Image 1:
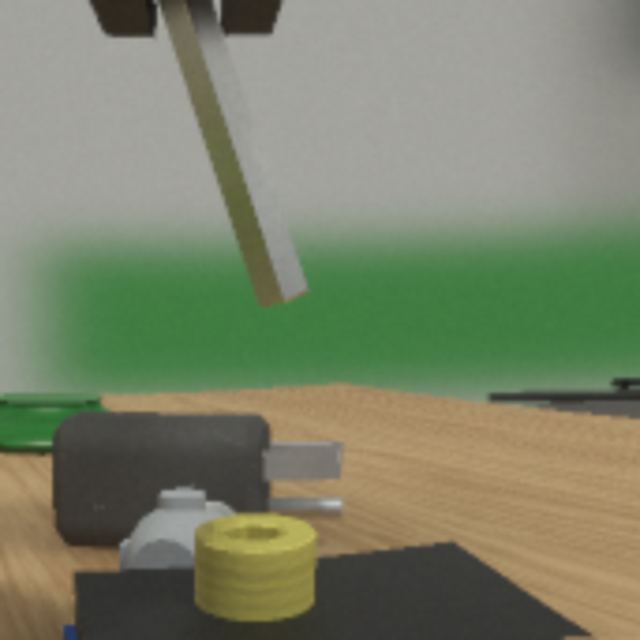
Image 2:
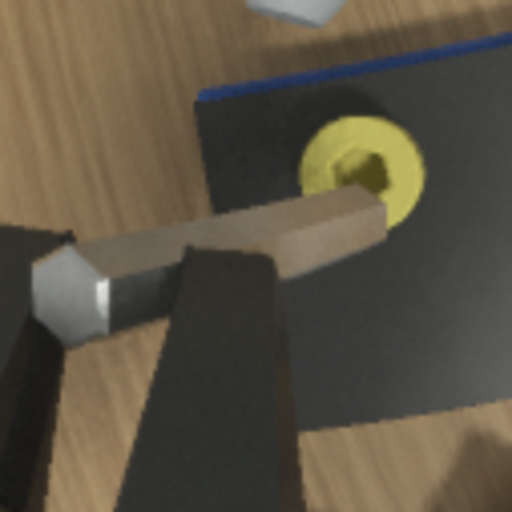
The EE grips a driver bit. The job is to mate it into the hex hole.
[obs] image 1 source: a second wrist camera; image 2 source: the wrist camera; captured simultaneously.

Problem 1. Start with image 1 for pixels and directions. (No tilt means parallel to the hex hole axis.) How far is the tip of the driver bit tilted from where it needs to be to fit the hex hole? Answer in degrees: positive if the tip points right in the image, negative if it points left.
+18°

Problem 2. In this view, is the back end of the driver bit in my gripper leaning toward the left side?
Yes

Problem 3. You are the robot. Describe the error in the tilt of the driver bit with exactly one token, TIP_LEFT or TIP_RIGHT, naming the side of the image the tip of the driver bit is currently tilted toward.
TIP_RIGHT

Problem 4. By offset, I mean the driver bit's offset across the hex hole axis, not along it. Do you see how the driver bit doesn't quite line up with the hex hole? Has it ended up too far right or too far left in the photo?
It's ended up too far right.

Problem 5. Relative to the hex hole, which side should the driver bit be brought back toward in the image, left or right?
Left

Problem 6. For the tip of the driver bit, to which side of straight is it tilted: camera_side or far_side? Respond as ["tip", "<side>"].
["tip", "far_side"]

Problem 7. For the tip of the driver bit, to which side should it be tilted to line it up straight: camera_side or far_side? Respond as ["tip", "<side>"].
["tip", "camera_side"]

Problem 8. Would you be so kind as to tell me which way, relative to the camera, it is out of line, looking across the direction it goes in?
Toward the camera
